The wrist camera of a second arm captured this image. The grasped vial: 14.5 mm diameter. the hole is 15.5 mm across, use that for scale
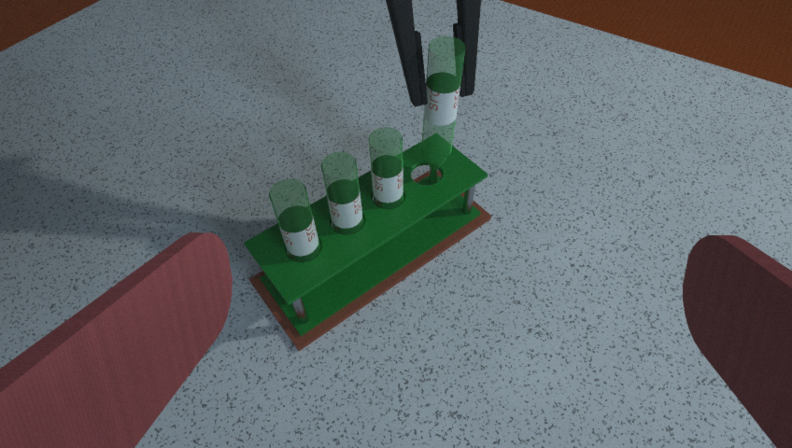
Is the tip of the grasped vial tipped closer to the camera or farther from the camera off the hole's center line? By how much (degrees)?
0.6° closer
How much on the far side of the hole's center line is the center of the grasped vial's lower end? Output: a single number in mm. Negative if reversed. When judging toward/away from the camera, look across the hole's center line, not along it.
+1
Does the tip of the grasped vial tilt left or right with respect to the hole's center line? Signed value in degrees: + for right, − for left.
-1.7
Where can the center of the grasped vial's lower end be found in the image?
[434, 168]
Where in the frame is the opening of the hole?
[426, 173]
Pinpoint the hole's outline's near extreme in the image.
[425, 184]
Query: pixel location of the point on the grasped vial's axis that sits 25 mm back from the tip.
[438, 130]
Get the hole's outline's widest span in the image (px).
31
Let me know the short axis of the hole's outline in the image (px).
22
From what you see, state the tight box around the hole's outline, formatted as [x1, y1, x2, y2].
[410, 162, 441, 184]
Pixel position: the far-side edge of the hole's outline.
[426, 162]
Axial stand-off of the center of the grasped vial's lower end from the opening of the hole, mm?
3 mm
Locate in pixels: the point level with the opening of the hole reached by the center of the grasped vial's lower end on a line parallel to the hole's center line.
[434, 171]
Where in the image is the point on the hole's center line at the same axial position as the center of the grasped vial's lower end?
[426, 169]
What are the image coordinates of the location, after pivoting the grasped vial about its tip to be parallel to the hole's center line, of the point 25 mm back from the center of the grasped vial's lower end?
[436, 130]
